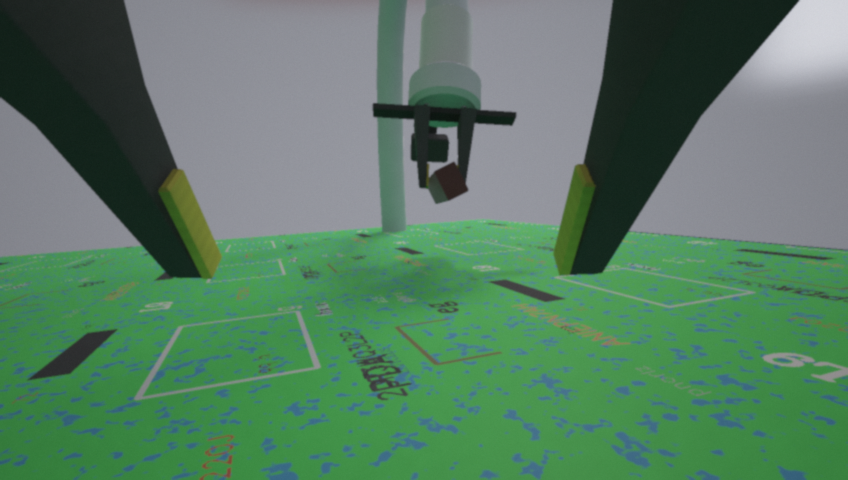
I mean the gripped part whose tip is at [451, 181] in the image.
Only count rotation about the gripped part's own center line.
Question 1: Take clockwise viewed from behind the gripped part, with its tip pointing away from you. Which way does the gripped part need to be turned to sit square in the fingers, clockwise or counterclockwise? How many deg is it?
30 deg counterclockwise
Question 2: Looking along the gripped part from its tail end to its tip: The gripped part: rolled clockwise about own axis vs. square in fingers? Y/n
yes
